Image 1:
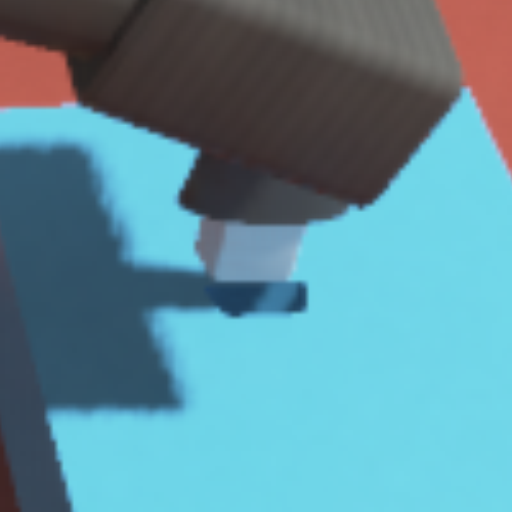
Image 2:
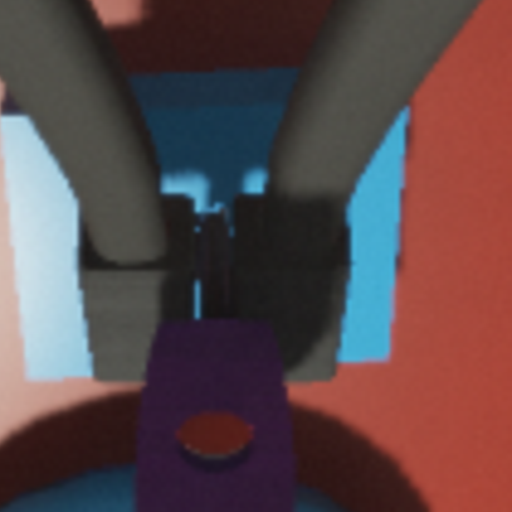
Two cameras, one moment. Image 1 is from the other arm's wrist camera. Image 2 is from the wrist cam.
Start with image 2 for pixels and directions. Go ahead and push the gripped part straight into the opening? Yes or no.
No. Swing the gripped part's rear end 6° right and 4° towards the camera, pivoting on its tip. Shift the gripped part 1 mm away from the camera. Then guide it straight in.
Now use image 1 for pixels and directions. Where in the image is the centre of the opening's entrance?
(260, 299)
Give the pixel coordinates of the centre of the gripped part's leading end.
(246, 265)
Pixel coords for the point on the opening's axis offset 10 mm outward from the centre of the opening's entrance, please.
(277, 164)
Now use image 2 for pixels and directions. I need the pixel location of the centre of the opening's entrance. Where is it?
(212, 230)
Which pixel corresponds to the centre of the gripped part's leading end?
(213, 230)
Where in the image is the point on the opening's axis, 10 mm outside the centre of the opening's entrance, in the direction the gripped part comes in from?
(220, 267)
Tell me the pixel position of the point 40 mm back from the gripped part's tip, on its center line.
(214, 443)
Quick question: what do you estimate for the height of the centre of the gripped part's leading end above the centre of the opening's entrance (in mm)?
3 mm
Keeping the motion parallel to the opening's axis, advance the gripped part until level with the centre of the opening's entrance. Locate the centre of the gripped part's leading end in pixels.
(211, 221)
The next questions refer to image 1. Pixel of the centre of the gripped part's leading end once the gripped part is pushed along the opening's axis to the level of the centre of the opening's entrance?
(242, 300)
